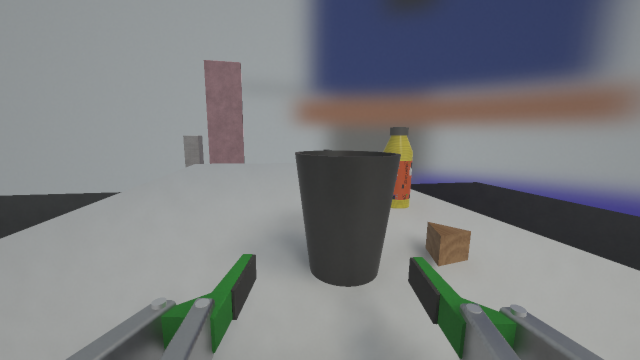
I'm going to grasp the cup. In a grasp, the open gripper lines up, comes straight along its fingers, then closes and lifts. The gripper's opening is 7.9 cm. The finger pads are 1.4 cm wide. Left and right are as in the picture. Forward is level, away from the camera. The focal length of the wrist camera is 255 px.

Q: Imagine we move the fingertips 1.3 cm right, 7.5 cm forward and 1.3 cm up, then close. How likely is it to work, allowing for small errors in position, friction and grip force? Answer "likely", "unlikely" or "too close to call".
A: too close to call

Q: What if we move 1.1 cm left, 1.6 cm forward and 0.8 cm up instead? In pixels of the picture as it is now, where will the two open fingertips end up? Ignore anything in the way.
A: (244, 239) and (381, 241)

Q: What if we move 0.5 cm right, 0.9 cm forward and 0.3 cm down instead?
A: (268, 263) and (411, 265)

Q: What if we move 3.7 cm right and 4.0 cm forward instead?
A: (325, 237) and (443, 239)

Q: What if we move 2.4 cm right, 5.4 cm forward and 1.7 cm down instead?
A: (307, 251) and (415, 253)

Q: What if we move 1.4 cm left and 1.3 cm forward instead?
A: (237, 254) and (375, 257)

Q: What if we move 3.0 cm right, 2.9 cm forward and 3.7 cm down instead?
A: (315, 297) and (436, 299)

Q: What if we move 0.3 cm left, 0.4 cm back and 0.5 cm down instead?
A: (248, 280) and (405, 283)
